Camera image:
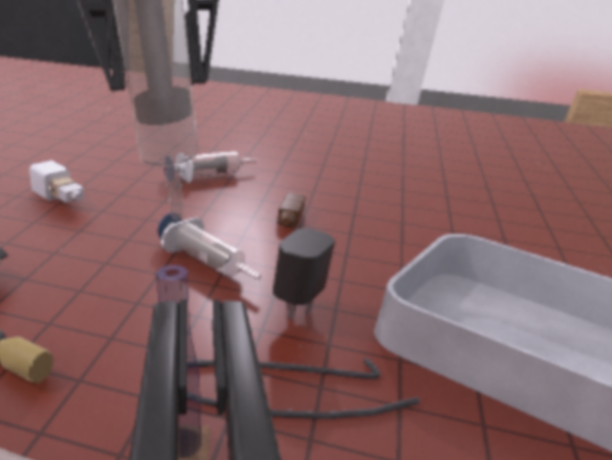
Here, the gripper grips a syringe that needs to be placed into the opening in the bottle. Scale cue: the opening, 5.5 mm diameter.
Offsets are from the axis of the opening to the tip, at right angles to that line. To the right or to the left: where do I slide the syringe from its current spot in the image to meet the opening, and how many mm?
To the left, 3.1 mm
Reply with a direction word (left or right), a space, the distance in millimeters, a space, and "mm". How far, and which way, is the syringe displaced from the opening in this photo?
right 3.1 mm
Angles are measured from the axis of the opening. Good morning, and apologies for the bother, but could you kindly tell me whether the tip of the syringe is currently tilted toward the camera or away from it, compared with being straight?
Away
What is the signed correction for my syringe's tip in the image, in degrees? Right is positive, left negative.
-5°
